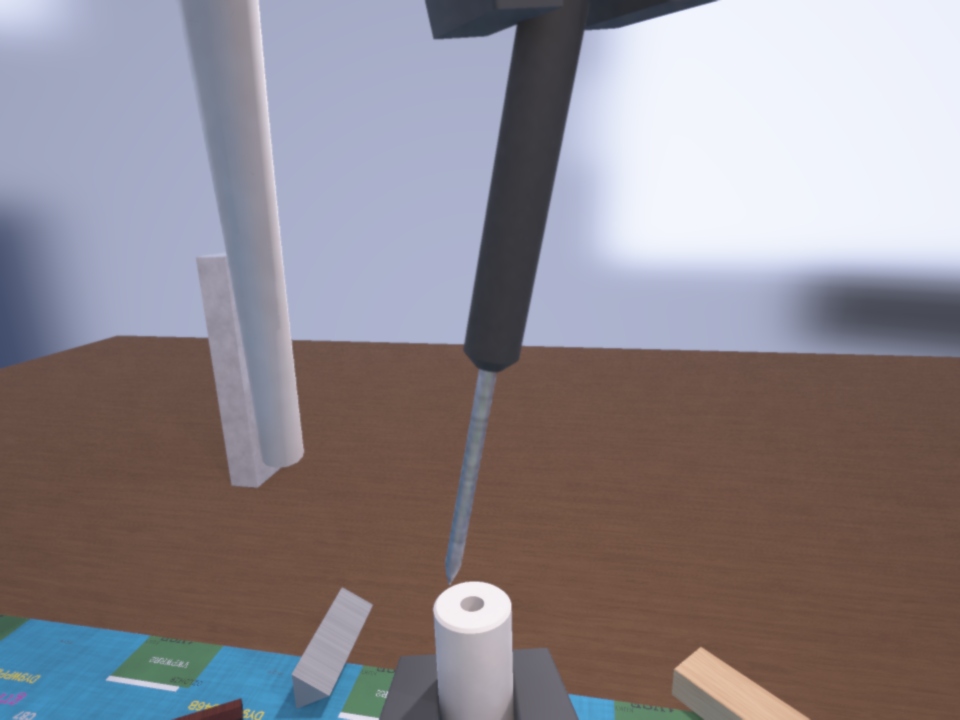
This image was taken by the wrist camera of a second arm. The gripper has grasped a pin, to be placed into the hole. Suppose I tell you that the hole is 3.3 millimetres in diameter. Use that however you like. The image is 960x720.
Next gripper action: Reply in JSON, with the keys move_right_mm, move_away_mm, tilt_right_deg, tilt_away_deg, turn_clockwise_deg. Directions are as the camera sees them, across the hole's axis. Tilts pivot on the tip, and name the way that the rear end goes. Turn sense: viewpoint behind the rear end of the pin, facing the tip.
{"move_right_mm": 2.8, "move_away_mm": 2.4, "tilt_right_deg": -11, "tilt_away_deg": 6, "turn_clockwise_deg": 0}
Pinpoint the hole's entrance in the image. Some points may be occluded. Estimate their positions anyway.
(472, 603)
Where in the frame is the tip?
(449, 584)
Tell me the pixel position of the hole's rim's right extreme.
(484, 602)
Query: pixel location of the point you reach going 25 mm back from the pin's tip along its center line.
(482, 402)
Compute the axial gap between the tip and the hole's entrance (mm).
5
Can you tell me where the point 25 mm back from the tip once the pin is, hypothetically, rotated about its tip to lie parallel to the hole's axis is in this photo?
(439, 392)
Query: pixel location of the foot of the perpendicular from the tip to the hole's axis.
(470, 571)
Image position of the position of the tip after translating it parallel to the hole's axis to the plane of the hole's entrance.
(451, 617)
